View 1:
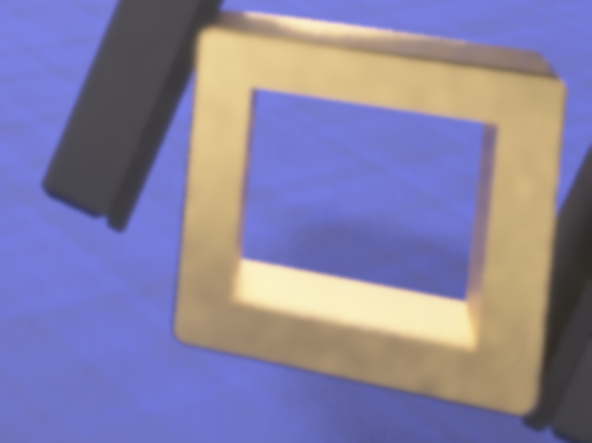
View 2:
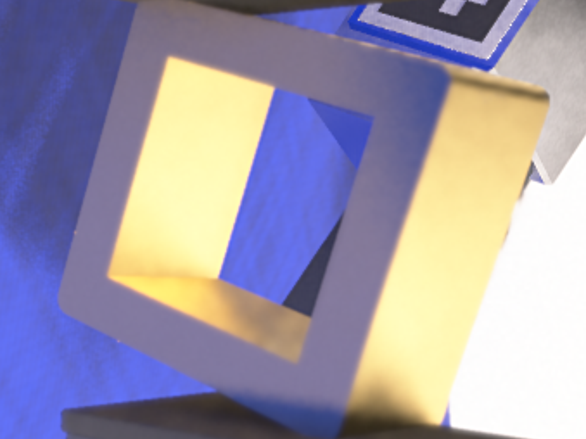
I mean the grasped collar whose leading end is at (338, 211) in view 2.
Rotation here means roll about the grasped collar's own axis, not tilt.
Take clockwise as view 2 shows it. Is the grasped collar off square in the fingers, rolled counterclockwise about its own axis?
no
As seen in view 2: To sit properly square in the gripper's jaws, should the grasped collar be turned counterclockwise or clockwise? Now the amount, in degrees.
16 degrees counterclockwise
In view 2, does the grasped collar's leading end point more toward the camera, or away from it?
away
